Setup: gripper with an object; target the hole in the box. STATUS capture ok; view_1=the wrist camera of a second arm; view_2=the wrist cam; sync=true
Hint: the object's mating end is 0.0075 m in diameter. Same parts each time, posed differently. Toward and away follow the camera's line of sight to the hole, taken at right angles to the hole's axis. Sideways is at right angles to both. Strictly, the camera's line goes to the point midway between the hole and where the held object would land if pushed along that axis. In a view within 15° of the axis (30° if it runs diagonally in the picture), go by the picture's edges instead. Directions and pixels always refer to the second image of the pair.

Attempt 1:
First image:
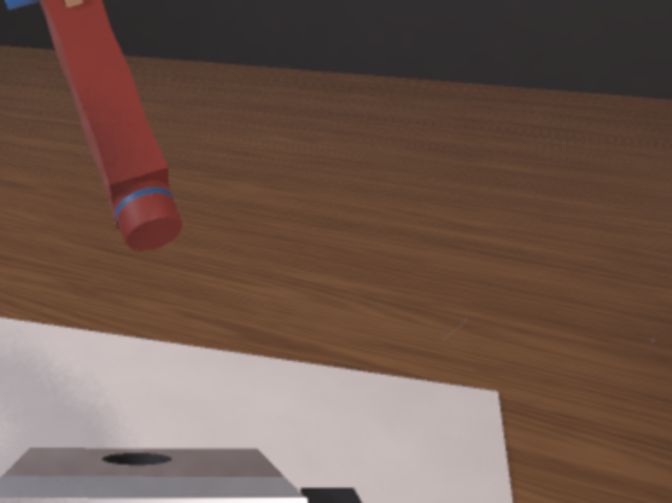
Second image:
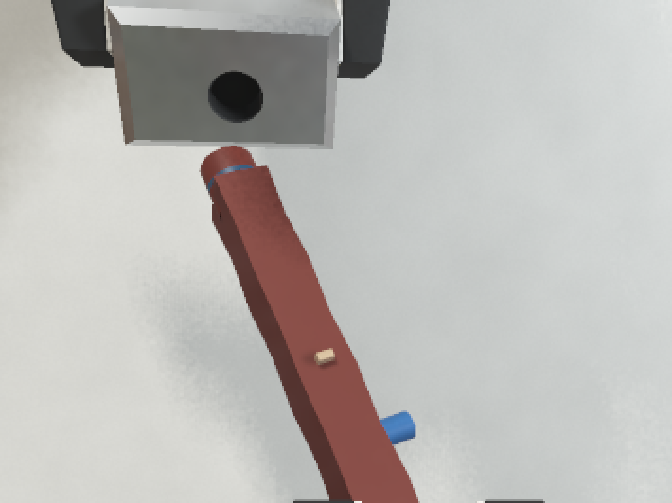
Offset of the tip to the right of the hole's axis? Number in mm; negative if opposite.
-2.0

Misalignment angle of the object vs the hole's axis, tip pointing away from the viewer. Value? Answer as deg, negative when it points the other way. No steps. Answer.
-24
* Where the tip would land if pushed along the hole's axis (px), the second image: (222, 77)
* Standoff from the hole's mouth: 28.3 mm

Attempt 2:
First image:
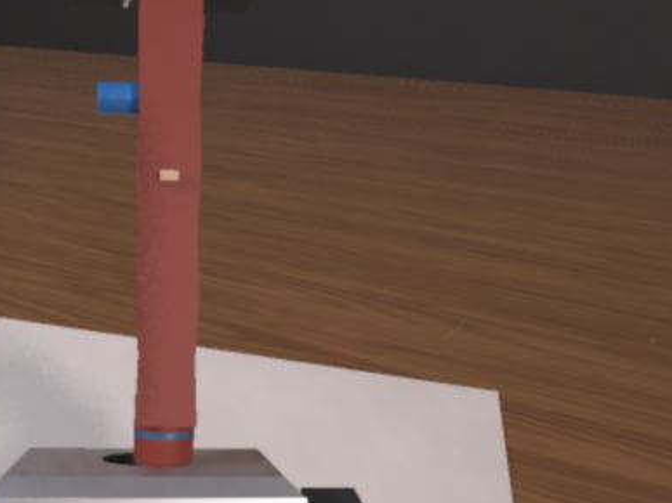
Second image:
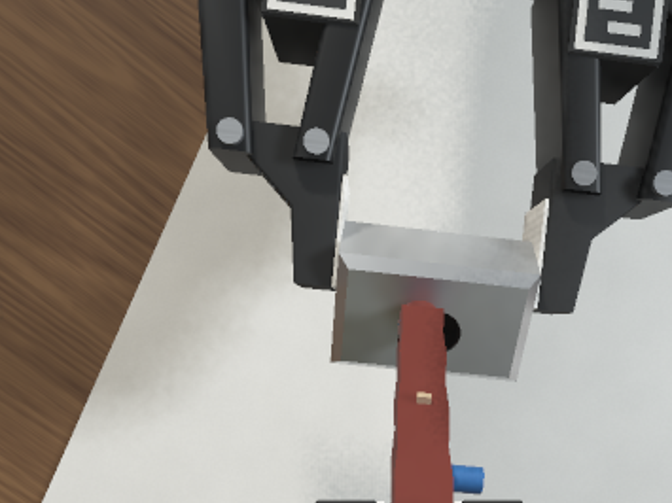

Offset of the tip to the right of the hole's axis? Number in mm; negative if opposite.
-2.9

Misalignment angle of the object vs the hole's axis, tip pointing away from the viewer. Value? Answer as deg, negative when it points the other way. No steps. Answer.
2
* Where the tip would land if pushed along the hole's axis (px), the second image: (419, 317)
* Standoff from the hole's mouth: 0.3 mm

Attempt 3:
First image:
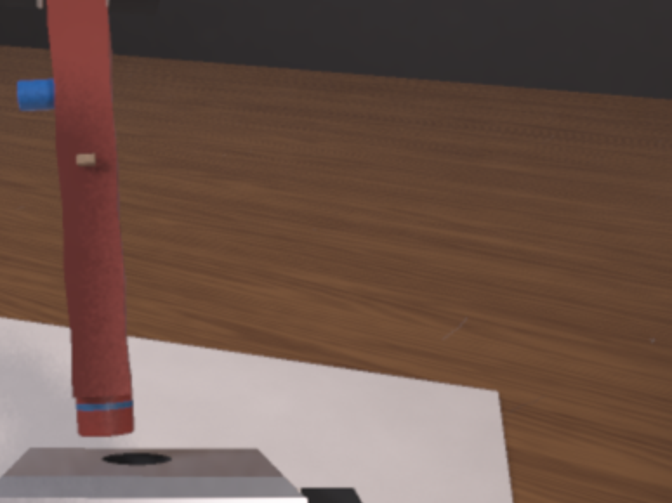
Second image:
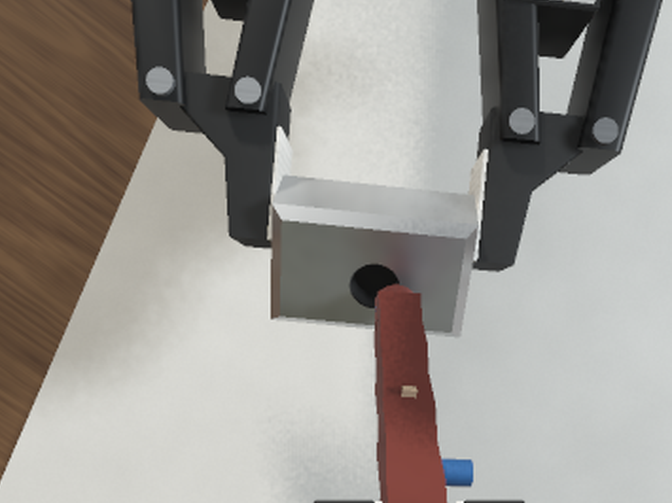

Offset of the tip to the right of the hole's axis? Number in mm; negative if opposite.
4.0

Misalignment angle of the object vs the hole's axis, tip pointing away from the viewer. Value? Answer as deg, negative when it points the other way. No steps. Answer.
-1
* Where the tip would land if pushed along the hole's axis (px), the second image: (396, 293)
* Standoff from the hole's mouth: 3.1 mm

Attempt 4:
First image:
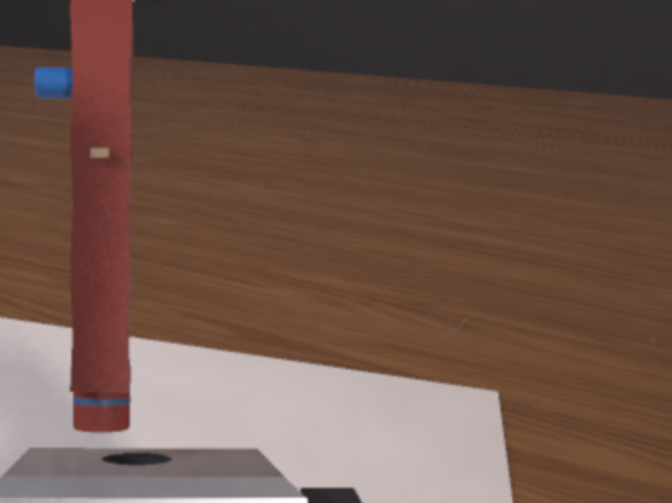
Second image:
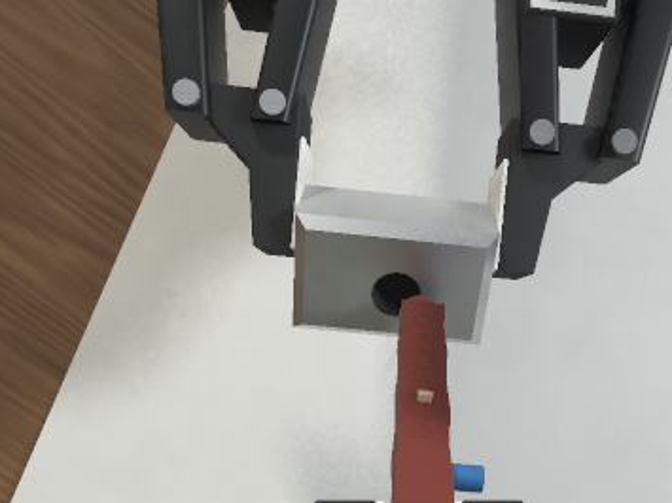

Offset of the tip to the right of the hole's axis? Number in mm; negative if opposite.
4.5

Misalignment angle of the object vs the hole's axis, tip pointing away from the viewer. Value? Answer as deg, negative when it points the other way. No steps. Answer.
0
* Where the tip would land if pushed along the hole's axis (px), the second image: (420, 302)
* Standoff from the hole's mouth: 3.7 mm

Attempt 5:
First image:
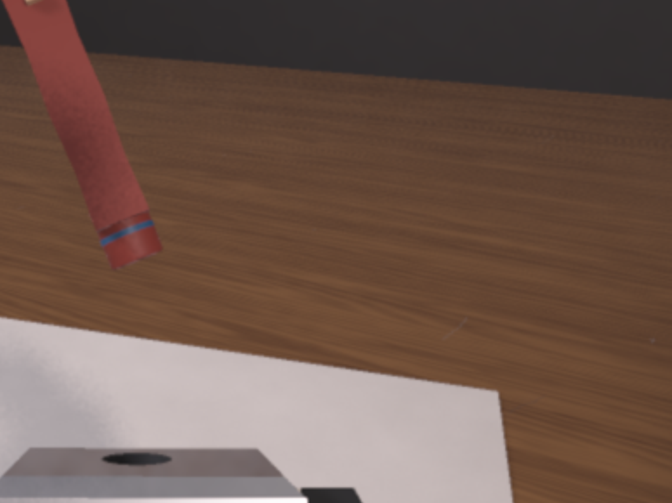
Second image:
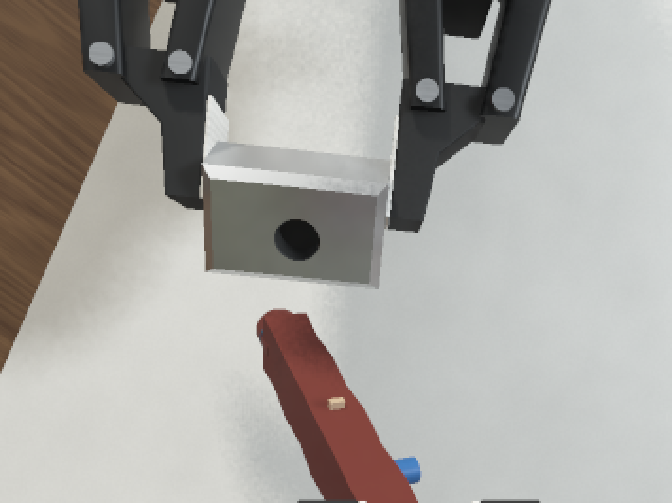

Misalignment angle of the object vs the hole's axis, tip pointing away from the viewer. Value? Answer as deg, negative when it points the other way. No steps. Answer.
9
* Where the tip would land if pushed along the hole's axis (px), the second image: (296, 262)
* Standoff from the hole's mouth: 26.0 mm
